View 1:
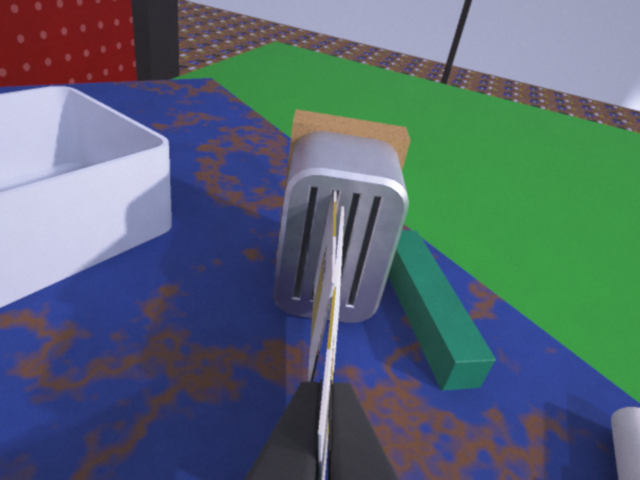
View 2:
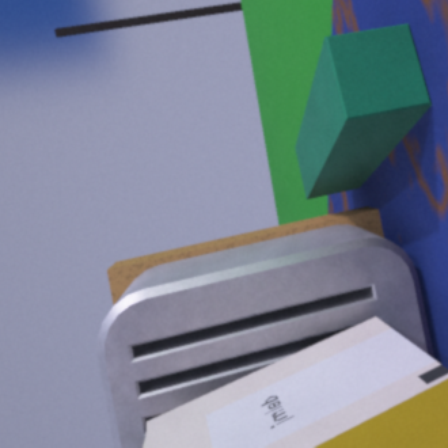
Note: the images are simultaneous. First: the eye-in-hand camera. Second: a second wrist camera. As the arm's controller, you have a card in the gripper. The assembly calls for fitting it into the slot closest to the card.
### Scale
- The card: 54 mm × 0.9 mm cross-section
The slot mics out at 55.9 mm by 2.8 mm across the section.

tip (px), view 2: (268, 367)
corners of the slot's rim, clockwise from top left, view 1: (353, 193), (360, 194), (335, 304), (329, 303)
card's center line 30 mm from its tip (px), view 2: (298, 423)
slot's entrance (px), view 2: (264, 356)
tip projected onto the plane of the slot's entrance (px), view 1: (340, 253)
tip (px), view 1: (340, 260)
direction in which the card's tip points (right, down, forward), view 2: [-0.31, 0.04, 0.95]
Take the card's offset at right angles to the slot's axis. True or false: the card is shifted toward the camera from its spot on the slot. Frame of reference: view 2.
False
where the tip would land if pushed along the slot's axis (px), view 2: (266, 361)
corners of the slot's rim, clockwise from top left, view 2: (137, 383), (378, 319), (381, 331), (140, 395)
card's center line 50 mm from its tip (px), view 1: (330, 367)
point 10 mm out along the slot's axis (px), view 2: (267, 369)
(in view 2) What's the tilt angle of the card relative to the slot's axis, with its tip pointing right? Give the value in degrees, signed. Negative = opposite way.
-6
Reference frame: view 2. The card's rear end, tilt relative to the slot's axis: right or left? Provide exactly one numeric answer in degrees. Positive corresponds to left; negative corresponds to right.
-6
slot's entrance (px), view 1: (343, 253)
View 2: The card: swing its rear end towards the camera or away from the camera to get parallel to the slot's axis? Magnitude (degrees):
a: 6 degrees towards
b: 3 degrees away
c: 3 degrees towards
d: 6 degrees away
c
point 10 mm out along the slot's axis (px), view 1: (343, 268)
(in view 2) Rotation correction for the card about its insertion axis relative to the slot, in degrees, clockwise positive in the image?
+8
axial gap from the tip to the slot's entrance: 4.7 mm
